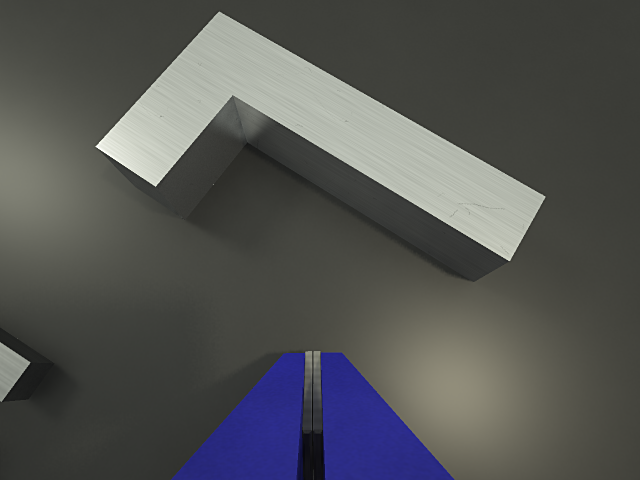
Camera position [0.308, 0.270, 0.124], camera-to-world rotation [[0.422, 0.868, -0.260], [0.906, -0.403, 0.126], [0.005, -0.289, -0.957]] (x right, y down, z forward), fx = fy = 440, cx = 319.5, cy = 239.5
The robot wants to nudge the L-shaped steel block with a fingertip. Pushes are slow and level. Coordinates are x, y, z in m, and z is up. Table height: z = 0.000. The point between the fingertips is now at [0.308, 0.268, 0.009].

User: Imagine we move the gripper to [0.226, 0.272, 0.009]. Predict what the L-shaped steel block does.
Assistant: It slides, and turns clockwise by about 20° (seen from above).

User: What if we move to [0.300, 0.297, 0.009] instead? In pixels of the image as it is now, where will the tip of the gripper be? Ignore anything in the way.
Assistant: [399, 301]

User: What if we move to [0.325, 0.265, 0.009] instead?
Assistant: [330, 449]
